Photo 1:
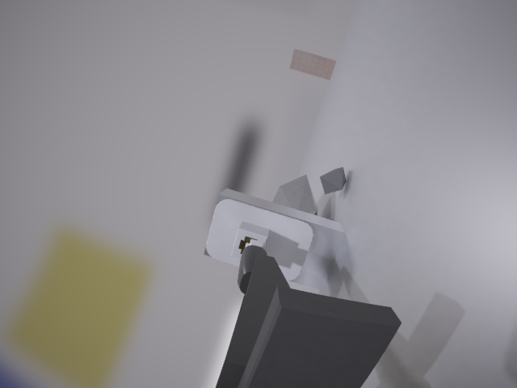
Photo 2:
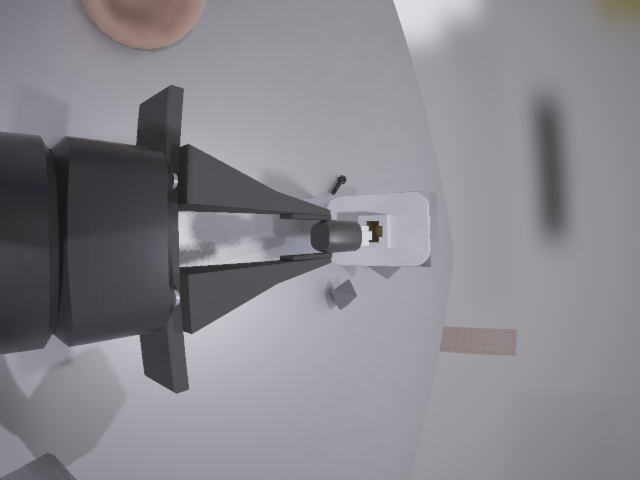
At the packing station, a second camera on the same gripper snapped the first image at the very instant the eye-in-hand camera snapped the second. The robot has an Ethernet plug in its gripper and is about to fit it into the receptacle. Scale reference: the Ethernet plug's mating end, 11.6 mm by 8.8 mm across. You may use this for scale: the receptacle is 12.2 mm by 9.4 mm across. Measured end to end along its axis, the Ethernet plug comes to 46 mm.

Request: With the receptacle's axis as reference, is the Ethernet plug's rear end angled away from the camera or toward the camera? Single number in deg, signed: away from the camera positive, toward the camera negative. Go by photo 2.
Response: 6
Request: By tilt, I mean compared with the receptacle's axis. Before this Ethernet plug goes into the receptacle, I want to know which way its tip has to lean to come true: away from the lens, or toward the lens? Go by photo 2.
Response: Away from the lens
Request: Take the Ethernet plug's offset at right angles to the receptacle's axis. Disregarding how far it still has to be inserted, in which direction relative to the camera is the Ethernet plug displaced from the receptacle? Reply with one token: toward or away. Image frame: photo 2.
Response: away
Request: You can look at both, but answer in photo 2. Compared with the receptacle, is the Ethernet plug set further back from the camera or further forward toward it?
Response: Further back
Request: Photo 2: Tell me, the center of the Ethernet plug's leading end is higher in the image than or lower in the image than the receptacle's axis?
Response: lower
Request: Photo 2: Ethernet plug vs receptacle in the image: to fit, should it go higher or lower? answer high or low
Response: high
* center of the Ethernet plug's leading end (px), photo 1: (253, 248)
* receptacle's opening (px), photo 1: (248, 246)
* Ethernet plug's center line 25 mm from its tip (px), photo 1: (253, 265)
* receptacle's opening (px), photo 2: (372, 231)
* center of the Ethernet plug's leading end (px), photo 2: (364, 236)
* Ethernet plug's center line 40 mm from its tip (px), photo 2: (326, 236)
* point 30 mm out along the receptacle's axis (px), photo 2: (352, 231)
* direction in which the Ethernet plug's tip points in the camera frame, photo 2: [0.58, -0.02, 0.81]
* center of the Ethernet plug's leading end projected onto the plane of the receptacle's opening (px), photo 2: (367, 235)
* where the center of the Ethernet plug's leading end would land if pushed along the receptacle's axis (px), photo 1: (254, 245)
